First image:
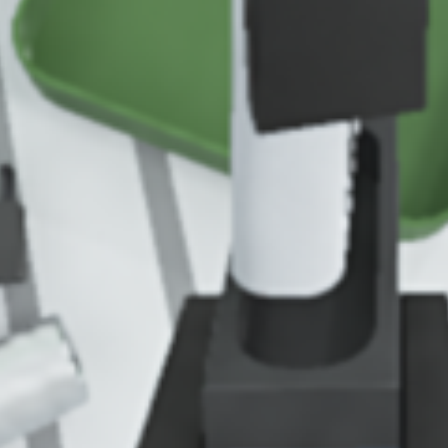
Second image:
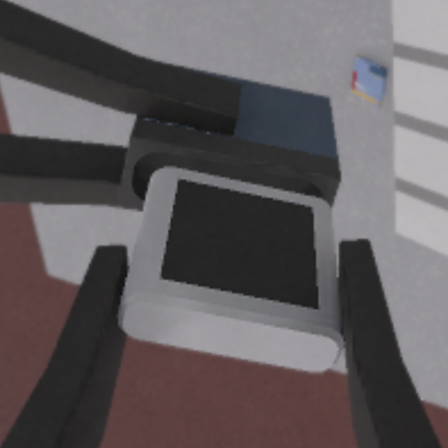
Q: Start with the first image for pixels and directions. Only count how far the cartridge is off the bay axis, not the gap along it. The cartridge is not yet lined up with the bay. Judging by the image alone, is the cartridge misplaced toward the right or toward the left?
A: Toward the left
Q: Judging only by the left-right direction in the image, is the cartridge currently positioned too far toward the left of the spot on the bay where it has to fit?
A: Yes
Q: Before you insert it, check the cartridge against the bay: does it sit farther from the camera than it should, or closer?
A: Farther
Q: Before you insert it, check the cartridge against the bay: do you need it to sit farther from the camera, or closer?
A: Closer
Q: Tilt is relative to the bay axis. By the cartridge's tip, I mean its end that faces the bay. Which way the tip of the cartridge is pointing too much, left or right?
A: It points too much to the left.
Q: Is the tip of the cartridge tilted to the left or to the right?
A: The tip is tilted to the left.
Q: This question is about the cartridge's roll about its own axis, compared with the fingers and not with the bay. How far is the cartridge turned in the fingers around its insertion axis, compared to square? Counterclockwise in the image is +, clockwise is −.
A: -16°
